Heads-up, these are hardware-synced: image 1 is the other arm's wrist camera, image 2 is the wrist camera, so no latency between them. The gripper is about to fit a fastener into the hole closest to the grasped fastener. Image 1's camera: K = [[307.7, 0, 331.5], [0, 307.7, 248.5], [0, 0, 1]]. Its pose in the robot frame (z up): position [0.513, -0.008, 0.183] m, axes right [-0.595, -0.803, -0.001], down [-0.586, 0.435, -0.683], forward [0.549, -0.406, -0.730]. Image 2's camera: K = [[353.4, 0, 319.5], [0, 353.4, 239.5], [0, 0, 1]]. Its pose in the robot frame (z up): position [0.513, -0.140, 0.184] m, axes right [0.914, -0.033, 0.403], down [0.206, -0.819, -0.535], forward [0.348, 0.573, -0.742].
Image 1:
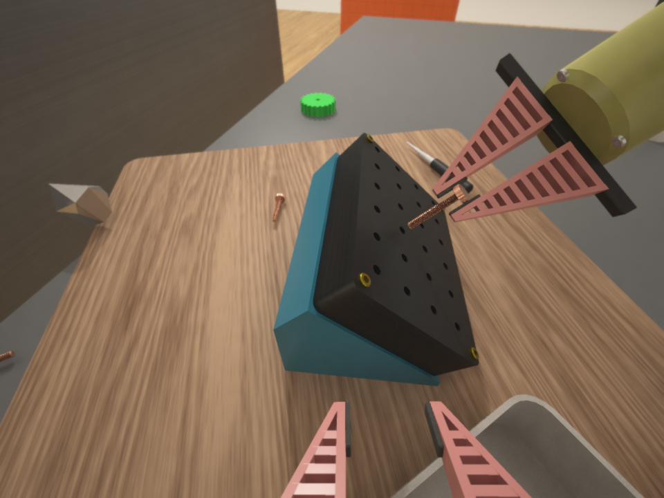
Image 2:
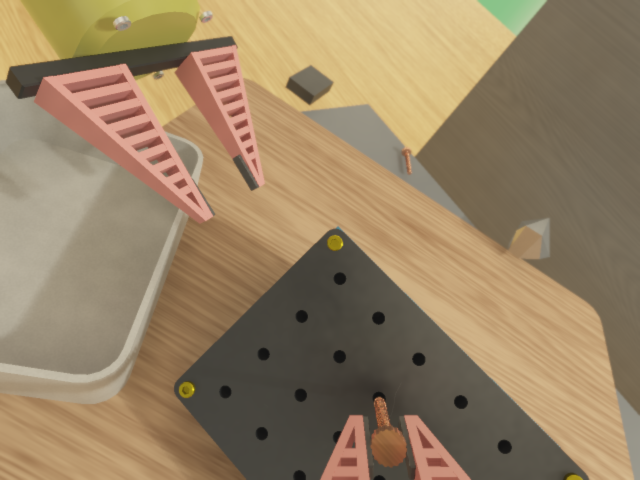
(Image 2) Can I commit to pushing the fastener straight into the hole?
Yes. It's lined up and straight, so guide it straight in.
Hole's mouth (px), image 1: [402, 230]
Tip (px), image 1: [409, 226]
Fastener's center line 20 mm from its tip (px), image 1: [441, 206]
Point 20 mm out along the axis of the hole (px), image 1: [432, 211]
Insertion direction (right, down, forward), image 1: [-0.66, 0.46, 0.59]
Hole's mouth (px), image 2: [379, 398]
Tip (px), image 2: [379, 402]
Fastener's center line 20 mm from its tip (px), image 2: [384, 427]
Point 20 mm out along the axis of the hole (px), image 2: [383, 421]
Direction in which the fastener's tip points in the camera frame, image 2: [0.09, 0.09, 0.99]
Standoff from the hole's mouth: 5 mm
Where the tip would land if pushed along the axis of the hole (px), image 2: [378, 397]
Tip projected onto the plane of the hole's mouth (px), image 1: [402, 230]

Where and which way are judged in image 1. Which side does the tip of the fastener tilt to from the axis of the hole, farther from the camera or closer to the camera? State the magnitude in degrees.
0.0°
